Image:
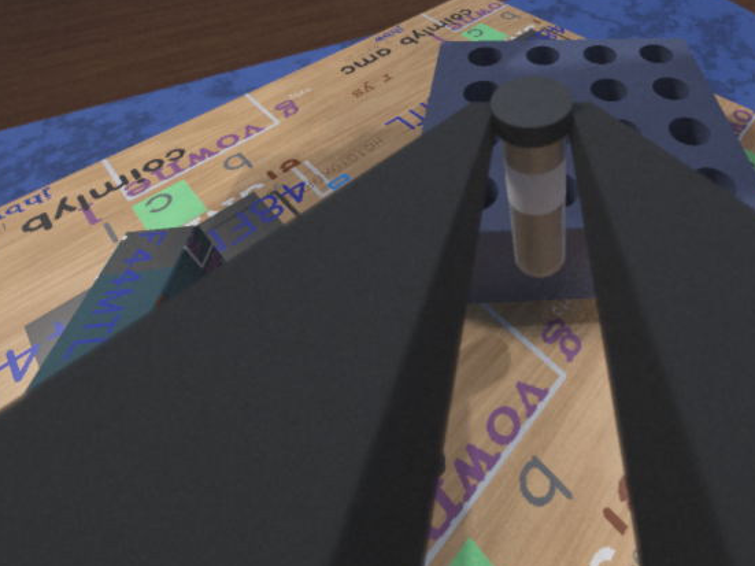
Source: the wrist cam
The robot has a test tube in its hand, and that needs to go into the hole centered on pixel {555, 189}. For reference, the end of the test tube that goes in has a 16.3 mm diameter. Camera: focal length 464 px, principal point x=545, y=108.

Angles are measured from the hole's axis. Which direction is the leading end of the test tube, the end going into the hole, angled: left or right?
right
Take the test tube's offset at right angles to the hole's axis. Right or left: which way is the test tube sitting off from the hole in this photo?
left
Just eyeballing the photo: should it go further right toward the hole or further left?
It should go further right.
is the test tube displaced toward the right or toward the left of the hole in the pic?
toward the left
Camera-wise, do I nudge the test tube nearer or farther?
farther
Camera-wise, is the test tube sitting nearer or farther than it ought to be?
nearer
